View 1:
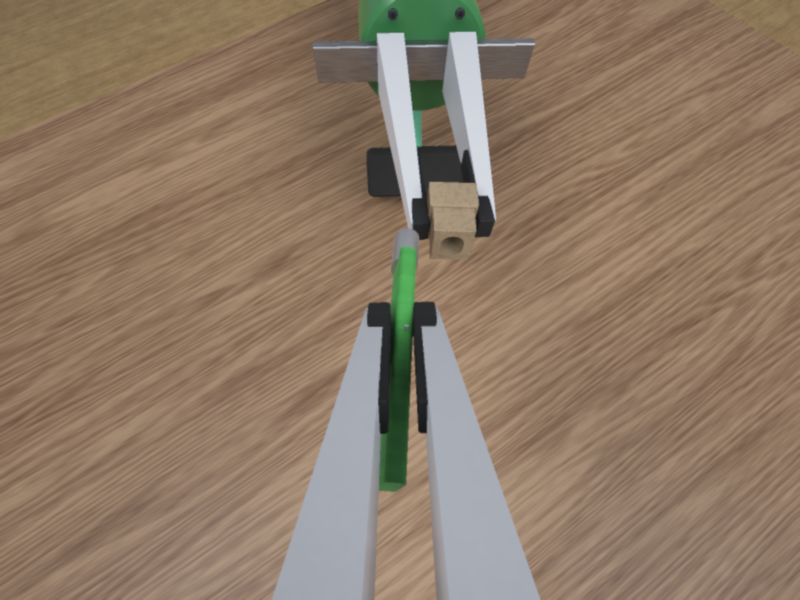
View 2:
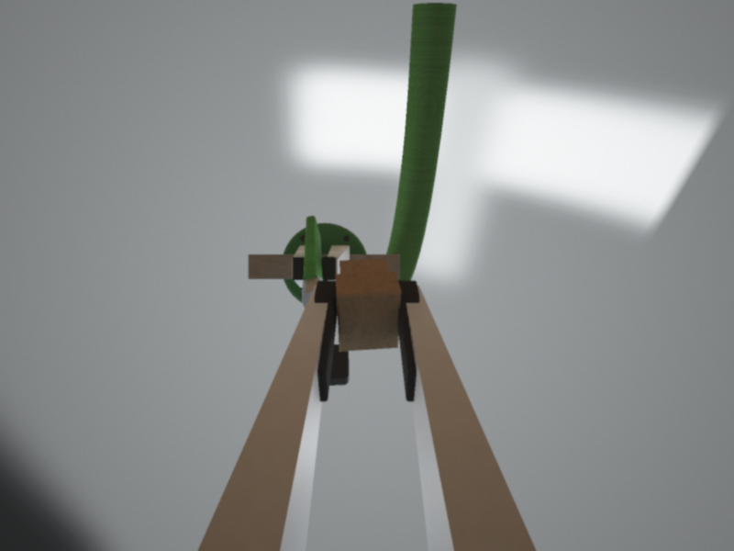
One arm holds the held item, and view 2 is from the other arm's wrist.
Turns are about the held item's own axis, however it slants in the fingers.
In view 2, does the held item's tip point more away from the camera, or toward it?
toward
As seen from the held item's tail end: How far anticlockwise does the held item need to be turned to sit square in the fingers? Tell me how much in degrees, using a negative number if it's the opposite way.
12
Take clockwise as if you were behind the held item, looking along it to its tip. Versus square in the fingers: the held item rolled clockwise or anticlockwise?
clockwise
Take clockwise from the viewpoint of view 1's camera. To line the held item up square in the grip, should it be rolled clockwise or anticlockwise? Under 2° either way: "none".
anticlockwise
